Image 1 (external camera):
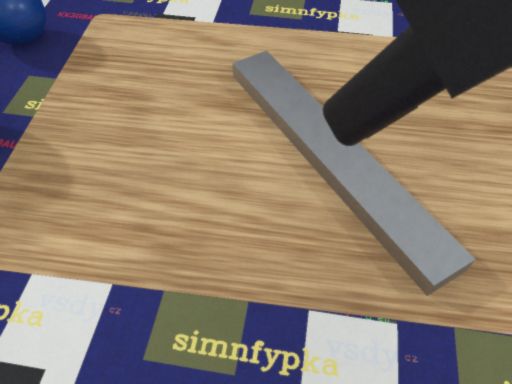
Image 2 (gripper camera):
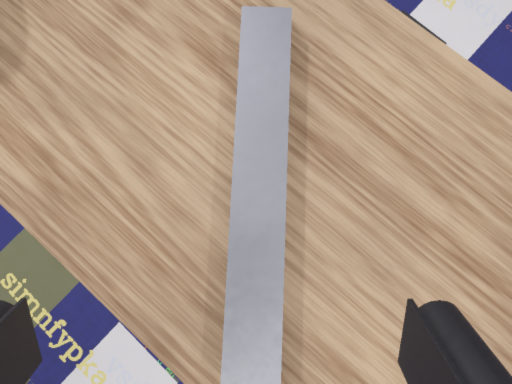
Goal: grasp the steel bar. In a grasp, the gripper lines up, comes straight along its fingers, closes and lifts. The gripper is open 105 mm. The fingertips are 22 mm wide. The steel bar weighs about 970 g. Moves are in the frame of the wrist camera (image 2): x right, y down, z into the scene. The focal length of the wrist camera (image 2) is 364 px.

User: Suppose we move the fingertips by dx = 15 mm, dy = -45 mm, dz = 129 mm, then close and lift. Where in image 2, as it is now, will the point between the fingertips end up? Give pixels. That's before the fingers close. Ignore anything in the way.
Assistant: (261, 182)

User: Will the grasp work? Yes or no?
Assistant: Yes
